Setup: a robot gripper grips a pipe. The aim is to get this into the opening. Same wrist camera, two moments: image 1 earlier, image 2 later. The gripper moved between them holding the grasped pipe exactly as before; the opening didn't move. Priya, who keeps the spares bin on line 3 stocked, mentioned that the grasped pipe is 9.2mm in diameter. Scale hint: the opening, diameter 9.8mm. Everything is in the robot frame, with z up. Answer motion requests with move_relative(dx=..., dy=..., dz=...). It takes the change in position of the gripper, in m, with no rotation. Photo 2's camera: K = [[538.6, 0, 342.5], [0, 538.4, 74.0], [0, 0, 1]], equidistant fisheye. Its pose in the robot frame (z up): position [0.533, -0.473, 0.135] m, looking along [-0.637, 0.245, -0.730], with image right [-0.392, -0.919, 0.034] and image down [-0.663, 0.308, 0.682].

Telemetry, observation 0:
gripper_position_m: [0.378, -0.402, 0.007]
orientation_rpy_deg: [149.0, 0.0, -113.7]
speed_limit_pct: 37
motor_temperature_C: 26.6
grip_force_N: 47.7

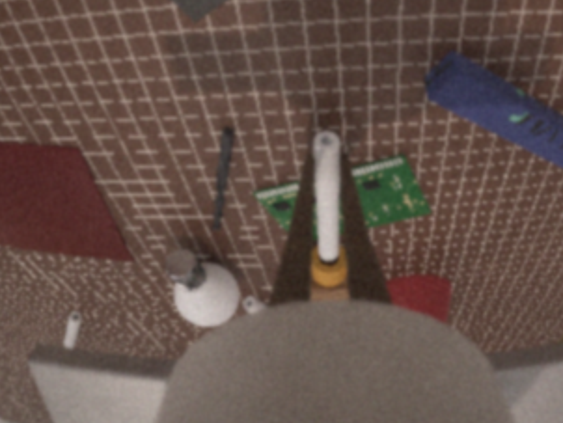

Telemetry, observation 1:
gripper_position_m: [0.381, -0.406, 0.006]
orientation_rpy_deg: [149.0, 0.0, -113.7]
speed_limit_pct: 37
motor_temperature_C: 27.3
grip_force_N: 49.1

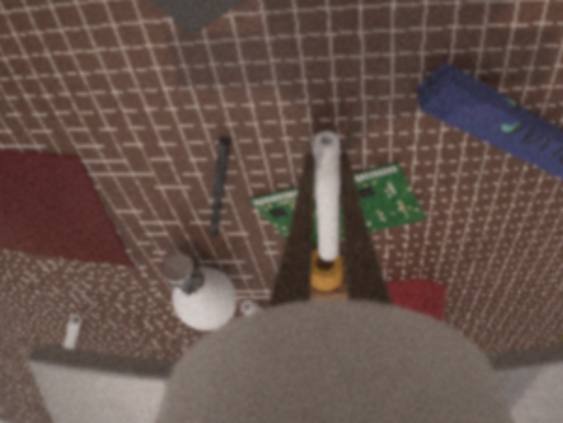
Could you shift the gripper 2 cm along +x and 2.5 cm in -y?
move_relative(dx=0.020, dy=-0.025, dz=0.000)
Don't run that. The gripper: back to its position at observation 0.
move_relative(dx=-0.003, dy=0.004, dz=0.001)
